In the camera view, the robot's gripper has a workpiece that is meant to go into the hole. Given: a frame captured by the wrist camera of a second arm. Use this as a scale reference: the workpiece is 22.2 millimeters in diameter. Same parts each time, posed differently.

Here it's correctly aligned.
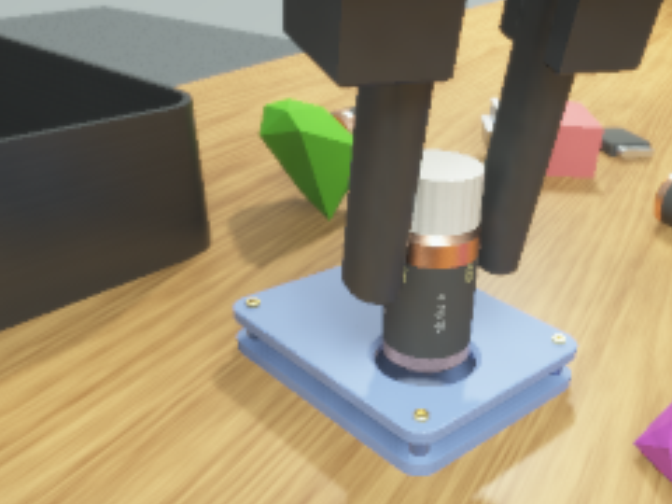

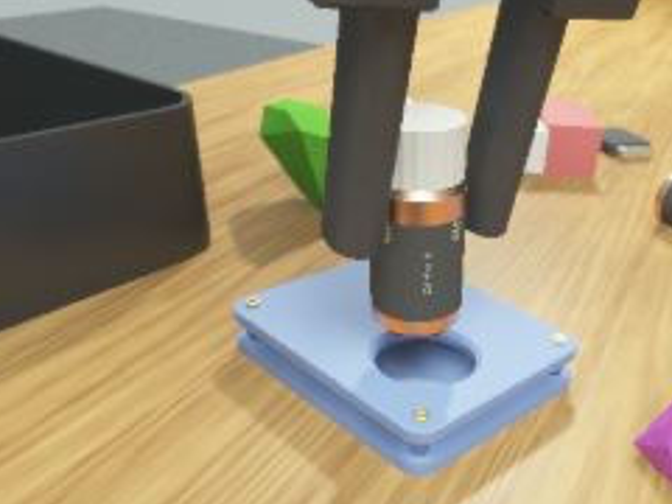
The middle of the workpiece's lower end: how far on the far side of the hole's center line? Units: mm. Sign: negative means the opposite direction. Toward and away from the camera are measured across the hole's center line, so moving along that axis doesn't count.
1

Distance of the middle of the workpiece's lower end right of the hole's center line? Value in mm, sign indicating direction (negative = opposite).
-3

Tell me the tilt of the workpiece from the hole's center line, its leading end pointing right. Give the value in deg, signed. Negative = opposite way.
2

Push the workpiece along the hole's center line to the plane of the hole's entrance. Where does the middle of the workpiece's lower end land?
(414, 351)

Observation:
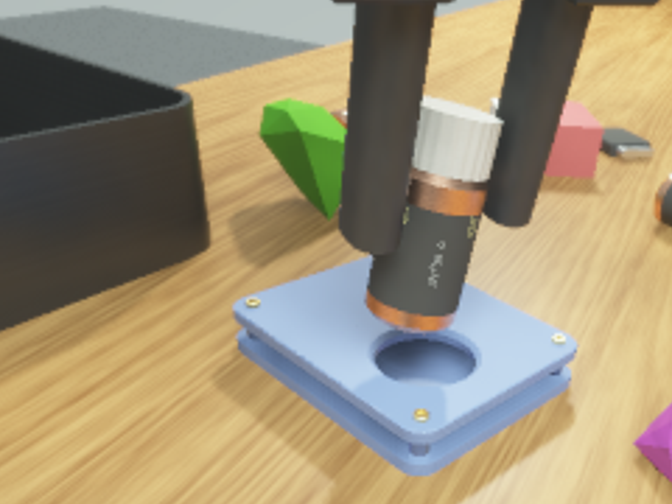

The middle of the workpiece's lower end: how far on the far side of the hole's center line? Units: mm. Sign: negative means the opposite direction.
-3

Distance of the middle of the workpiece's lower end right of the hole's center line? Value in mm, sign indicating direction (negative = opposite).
-5

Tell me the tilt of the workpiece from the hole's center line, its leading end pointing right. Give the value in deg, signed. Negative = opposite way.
-9

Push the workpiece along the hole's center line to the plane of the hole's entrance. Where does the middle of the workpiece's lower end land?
(406, 358)

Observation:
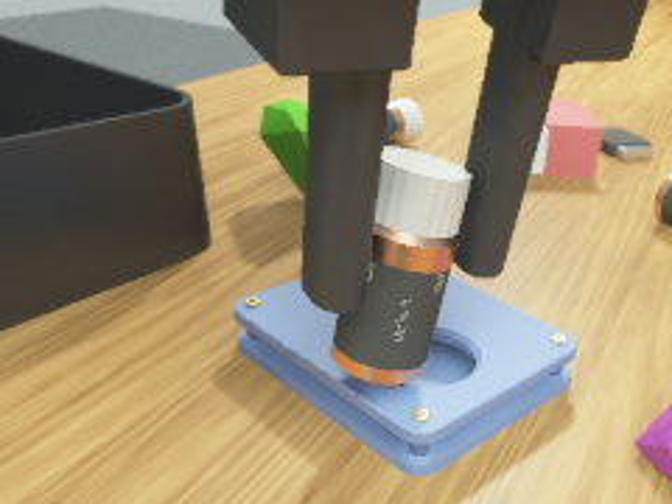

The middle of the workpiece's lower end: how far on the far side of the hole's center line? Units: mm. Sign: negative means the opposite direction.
-13

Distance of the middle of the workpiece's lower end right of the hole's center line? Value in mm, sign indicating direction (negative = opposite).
-12

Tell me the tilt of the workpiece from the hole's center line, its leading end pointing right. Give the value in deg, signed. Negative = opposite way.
-10

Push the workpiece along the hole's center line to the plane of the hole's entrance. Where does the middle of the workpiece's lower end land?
(376, 380)

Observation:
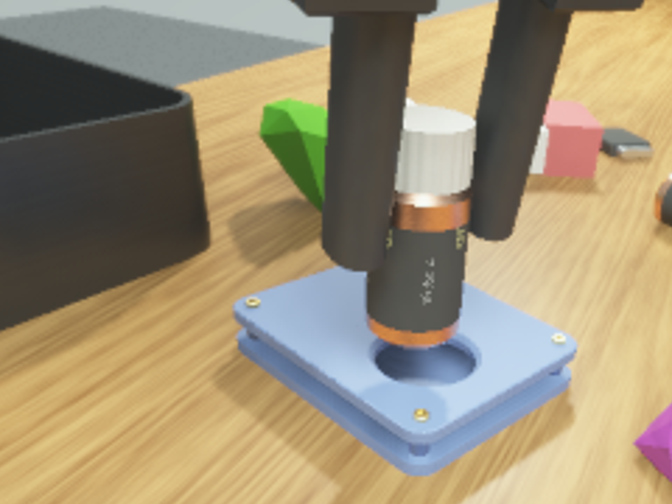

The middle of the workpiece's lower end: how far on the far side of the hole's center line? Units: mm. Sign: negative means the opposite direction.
-7

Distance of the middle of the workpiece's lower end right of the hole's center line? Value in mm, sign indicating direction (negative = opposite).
-4

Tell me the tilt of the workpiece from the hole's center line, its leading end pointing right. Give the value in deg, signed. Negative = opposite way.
-1

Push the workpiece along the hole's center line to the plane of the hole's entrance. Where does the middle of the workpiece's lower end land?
(410, 367)

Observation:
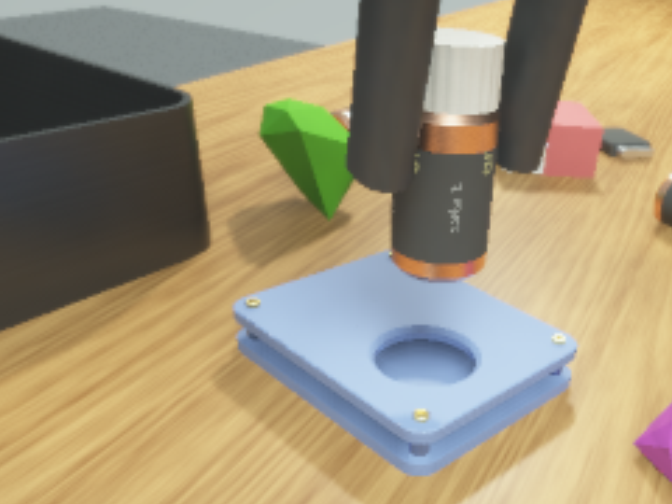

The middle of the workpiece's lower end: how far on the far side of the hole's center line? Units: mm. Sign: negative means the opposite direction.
-1

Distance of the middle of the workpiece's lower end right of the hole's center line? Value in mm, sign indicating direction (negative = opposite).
2

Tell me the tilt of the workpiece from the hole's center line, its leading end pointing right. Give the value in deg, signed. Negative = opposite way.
0

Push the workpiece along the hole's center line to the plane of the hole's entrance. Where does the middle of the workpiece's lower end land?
(432, 356)
